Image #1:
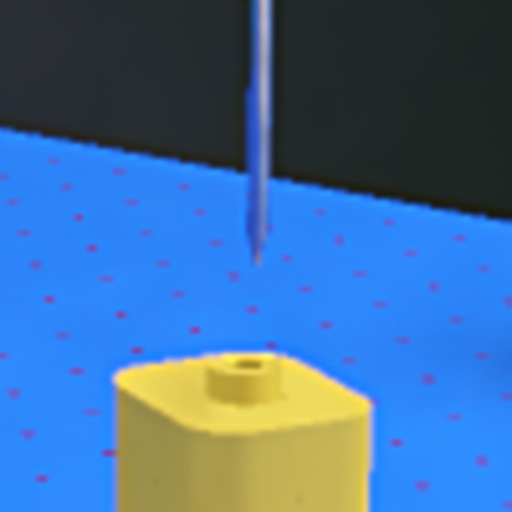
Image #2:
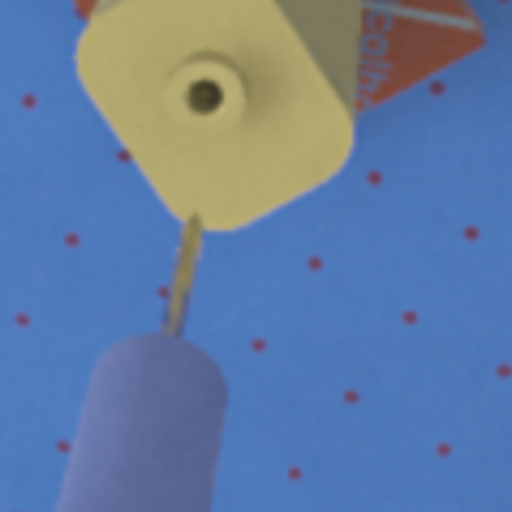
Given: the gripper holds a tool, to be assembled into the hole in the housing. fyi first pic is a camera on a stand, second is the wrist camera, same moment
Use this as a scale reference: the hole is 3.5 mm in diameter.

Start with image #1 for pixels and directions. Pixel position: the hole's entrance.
(245, 363)
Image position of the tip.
(256, 266)
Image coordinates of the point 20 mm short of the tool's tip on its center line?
(260, 62)
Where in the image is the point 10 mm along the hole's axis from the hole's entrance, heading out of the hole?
(245, 264)
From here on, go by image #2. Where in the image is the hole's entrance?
(204, 98)
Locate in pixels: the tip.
(196, 213)
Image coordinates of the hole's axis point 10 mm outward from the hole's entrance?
(194, 135)
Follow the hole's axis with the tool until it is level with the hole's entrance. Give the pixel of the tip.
(204, 183)
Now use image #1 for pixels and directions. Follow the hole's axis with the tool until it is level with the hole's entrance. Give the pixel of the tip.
(256, 339)
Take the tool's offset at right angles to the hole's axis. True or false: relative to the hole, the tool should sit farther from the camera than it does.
False
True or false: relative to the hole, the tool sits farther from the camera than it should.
True
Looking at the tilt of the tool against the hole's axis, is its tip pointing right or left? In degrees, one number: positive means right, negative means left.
-1
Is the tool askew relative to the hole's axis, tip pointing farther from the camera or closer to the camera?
Closer
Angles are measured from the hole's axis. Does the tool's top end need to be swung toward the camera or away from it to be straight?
The top end needs to be swung toward the camera.
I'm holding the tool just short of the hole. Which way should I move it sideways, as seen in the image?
Left.
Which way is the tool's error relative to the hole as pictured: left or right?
Right
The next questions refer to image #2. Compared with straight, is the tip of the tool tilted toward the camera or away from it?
The tip is tilted 6° toward the camera.
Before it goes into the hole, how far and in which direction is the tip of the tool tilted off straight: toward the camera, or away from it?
6° toward the camera
